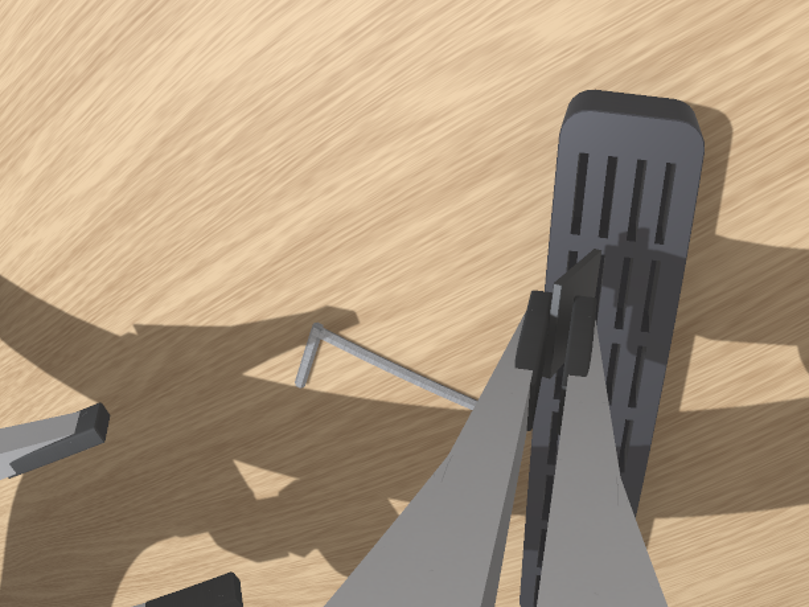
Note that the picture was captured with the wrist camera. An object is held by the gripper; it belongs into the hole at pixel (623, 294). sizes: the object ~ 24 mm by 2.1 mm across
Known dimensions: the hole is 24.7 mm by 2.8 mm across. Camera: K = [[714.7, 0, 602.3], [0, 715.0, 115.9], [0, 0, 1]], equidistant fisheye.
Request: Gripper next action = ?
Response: Swing the object's rear end 14 degrees right and 10 degrees away from the camera, pivoting on its leading end. Move the object 8.8 mm right and 9.4 mm away from the camera. Then push it straight in.
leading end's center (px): (592, 291)
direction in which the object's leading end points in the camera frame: [0.28, -0.07, 0.96]
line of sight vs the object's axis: 25 degrees
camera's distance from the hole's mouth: 21.2 cm
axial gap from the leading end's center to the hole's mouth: 15.7 mm
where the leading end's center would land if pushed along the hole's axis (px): (594, 264)
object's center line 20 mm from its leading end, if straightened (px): (588, 330)
